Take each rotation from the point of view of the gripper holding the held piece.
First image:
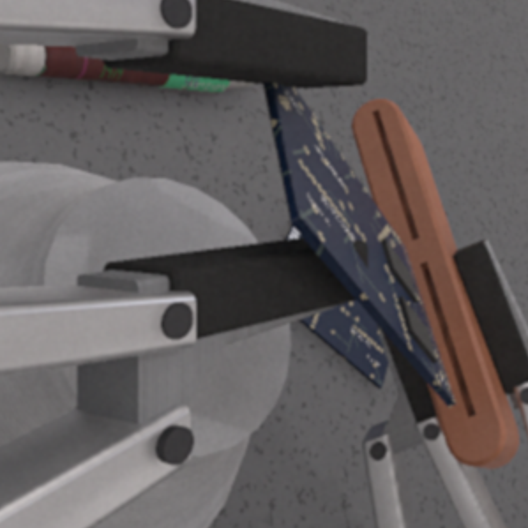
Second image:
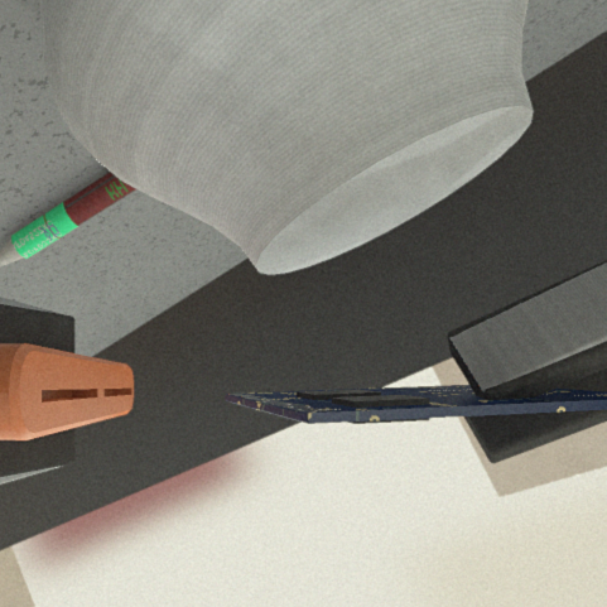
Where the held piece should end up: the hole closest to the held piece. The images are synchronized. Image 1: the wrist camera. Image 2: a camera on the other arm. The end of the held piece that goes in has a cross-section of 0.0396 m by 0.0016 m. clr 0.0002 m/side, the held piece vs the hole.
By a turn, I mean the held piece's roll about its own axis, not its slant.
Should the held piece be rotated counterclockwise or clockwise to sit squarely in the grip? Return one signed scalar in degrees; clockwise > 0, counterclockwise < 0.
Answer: +31.6

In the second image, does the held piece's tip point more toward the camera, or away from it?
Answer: toward
